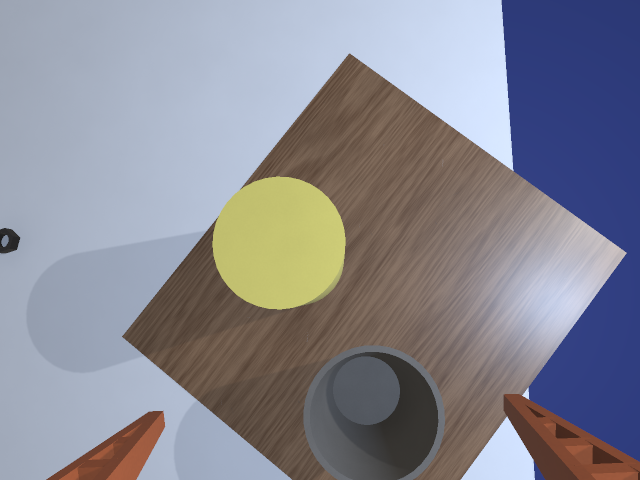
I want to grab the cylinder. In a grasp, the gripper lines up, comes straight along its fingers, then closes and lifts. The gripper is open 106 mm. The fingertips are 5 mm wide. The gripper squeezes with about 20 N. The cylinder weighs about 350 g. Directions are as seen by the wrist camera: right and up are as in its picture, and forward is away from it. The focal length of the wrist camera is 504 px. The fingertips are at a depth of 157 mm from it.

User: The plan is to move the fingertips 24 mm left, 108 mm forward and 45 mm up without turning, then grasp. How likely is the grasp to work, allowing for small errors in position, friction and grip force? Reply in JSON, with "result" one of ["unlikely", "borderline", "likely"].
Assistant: {"result": "likely"}

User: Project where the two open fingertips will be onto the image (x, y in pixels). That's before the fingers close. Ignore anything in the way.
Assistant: [181, 262] and [381, 250]

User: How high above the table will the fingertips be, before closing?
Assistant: 97 mm

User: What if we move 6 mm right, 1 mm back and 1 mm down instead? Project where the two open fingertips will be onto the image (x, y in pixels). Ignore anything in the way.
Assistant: [181, 424] and [523, 407]

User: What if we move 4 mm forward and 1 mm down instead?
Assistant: [167, 418] and [499, 403]
